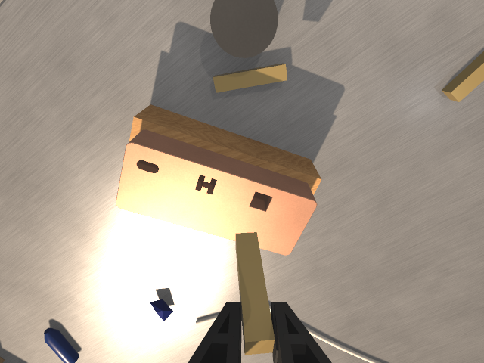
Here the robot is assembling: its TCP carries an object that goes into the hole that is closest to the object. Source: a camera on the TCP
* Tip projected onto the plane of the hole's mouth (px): (245, 197)
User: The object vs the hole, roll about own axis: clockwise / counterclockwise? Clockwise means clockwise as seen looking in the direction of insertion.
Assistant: Counterclockwise
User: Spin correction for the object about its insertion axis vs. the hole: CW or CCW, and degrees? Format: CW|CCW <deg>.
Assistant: CW 19.4
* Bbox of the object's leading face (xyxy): [235, 232, 256, 247]
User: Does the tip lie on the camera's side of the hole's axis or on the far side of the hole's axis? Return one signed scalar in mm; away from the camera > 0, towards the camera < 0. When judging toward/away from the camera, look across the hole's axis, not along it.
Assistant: -3
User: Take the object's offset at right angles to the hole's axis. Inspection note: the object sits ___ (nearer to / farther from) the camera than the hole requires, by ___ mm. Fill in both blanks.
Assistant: Nearer to, 3 mm
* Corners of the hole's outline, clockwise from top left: (255, 191), (272, 197), (265, 211), (249, 206)
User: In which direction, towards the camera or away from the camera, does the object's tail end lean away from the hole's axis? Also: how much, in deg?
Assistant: Away, 10.8 deg
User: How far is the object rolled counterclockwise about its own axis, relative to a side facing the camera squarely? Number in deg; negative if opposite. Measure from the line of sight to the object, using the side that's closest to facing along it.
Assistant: -5.7
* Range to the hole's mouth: 15.3 cm
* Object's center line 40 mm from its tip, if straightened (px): (247, 326)
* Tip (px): (246, 240)
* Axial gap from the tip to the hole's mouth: 35 mm
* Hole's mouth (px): (260, 201)
